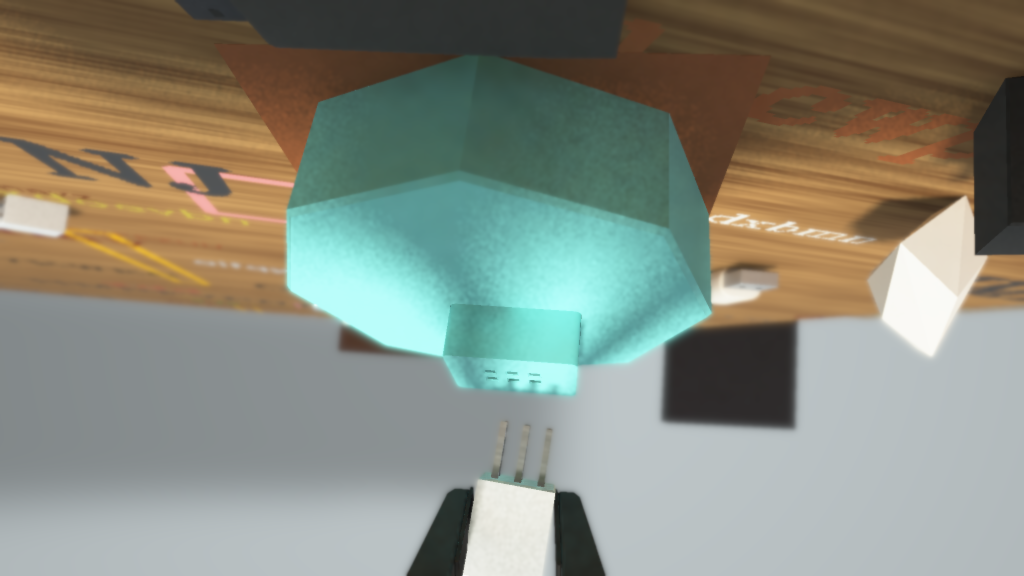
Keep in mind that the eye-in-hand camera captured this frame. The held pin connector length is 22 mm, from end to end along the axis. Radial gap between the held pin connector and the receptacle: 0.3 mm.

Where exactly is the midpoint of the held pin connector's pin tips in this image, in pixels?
(527, 424)

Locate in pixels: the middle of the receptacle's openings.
(512, 377)

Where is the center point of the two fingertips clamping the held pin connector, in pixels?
(513, 500)

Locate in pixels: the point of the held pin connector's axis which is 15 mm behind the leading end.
(511, 525)

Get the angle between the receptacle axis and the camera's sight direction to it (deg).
73°

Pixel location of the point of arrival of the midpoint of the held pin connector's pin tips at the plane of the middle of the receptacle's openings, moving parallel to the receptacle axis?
(531, 379)

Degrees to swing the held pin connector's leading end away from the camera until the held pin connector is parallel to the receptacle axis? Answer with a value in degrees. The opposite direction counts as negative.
+16

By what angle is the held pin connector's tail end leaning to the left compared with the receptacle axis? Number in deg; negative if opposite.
+4

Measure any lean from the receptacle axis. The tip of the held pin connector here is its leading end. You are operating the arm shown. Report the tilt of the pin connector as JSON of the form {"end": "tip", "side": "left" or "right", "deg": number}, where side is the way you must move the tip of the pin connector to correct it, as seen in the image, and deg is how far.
{"end": "tip", "side": "left", "deg": 4}
